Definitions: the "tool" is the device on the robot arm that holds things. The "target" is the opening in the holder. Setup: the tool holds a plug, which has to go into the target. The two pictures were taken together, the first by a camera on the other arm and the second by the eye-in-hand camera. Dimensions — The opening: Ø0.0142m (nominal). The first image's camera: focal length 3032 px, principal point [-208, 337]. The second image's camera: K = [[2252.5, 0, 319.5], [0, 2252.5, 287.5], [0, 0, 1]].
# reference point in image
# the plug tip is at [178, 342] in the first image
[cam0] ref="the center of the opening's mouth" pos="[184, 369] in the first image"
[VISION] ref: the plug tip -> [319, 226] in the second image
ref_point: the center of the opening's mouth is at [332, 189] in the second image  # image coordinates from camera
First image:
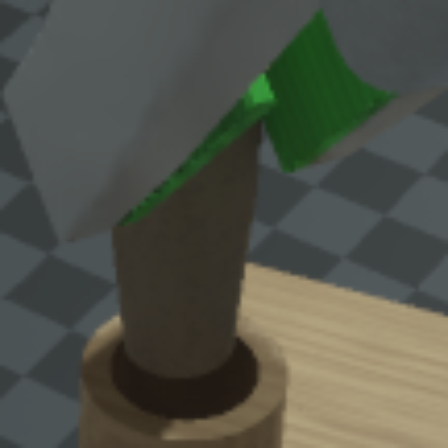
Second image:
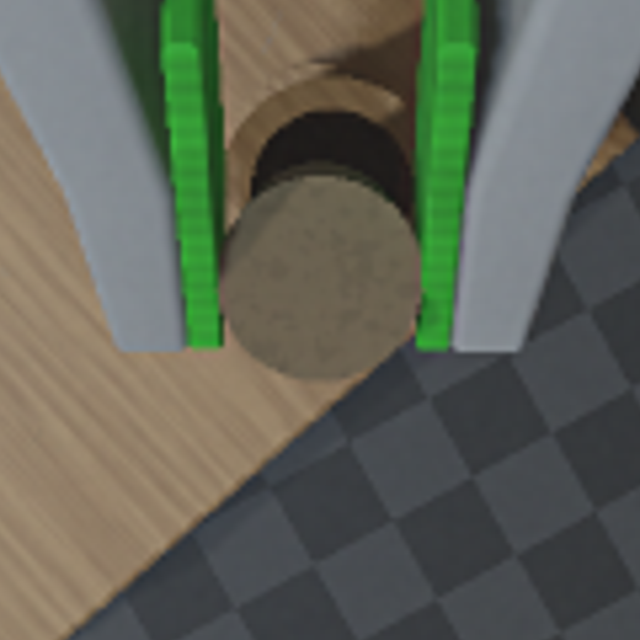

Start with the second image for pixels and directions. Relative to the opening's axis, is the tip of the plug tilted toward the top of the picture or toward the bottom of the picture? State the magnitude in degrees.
3 degrees up

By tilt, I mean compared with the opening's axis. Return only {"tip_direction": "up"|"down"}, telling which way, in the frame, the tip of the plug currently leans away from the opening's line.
{"tip_direction": "up"}

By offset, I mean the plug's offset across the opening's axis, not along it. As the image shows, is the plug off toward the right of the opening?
No

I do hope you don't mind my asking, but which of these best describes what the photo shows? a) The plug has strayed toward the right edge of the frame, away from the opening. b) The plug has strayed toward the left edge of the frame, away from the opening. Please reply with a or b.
b

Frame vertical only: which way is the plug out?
Toward the bottom

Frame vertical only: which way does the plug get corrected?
Toward the top

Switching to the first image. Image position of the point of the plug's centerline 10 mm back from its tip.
[180, 262]

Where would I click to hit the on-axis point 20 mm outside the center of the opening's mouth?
[193, 210]

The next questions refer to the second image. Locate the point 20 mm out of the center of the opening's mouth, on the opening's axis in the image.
[332, 198]

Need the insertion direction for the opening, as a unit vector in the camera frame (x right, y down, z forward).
[0.00, -0.08, 1.00]

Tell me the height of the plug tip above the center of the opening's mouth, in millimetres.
0

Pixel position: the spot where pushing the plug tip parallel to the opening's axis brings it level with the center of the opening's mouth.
[319, 226]

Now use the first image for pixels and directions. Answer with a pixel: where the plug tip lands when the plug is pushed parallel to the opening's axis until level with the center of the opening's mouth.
[178, 345]

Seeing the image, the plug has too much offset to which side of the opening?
The left
